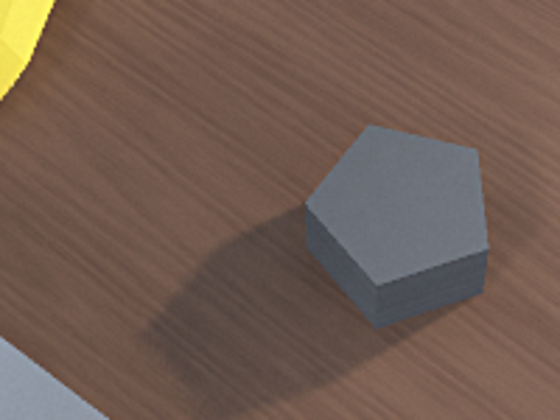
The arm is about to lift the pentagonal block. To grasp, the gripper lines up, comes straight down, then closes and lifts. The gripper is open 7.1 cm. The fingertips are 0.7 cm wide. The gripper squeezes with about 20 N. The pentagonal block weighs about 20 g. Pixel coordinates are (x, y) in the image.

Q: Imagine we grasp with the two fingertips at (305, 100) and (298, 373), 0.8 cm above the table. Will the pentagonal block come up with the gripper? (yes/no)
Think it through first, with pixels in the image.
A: Way in: clear.
The fingers overlap it by 1.1 cm from their tips.
They only catch its edge, so the first finger pushes it aside.
Answer: no
